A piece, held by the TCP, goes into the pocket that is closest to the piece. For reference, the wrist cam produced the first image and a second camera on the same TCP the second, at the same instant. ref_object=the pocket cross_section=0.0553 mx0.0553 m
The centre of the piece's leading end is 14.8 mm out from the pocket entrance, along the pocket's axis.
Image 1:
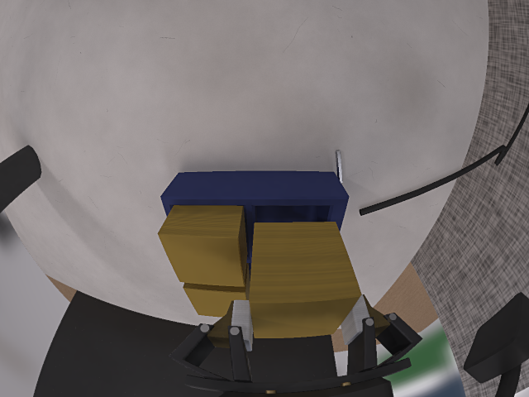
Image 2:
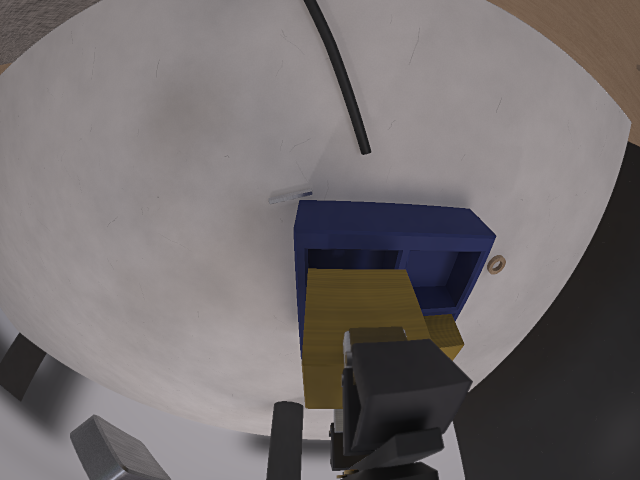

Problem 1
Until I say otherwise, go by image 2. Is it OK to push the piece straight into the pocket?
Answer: Yes. It's lined up and straight, so guide it straight in.
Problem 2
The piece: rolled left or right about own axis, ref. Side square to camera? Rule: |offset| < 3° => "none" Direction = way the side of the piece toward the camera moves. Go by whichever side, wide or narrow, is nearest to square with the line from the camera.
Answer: right
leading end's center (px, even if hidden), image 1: x=292, y=249
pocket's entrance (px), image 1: x=290, y=235
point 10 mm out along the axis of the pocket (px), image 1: x=292, y=244
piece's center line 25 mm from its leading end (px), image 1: x=295, y=277
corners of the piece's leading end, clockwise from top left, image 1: x=255, y=222, x=334, y=221, x=320, y=269, x=257, y=271
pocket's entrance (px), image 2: x=350, y=286
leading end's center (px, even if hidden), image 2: x=353, y=302
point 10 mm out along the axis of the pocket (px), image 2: x=351, y=296
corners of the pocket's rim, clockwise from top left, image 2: x=307, y=250, x=399, y=252, x=383, y=312, x=308, y=312
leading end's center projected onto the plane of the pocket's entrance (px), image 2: x=351, y=286
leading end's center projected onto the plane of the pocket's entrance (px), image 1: x=290, y=236
